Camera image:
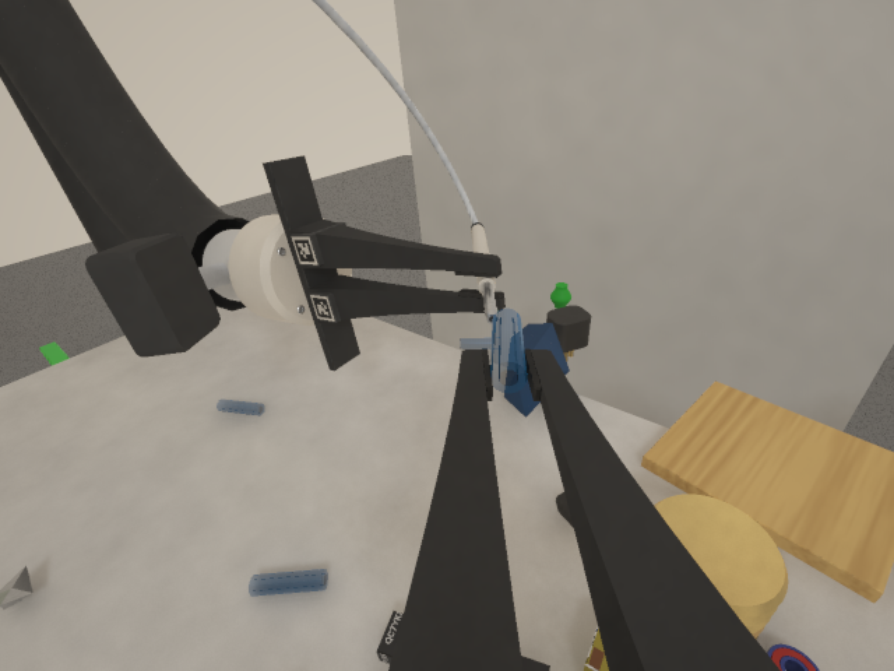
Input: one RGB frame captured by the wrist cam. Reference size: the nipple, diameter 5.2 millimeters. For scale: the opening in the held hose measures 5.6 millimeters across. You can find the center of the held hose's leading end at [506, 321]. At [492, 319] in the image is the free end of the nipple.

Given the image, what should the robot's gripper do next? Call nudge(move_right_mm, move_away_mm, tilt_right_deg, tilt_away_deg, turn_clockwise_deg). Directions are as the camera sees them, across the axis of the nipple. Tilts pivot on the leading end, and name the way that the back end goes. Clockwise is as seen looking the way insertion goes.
nudge(-5.0, -1.6, 4, 6, 0)
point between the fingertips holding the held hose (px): [505, 354]
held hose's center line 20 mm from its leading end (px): [507, 345]
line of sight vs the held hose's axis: 24°
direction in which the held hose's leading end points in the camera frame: [0.11, -0.44, 0.89]
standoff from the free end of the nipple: 0.8 mm
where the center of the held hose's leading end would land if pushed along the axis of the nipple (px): [506, 320]
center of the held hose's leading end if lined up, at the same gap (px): [492, 320]
